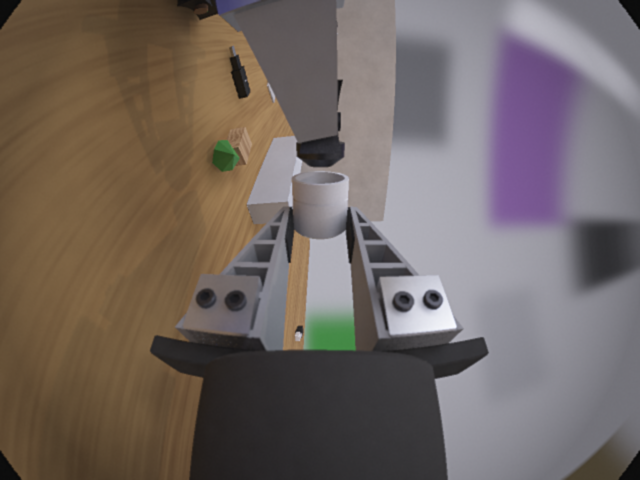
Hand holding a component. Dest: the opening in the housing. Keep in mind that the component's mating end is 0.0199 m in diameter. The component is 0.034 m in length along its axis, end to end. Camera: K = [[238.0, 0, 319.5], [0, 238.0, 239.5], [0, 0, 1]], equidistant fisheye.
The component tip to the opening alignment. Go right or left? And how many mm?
0.0 mm
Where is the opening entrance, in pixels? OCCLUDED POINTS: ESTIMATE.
(320, 177)
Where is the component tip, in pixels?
(320, 165)
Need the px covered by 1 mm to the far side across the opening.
0.6
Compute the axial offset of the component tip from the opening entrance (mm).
5.2 mm
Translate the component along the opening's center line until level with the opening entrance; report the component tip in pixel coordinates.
(320, 177)
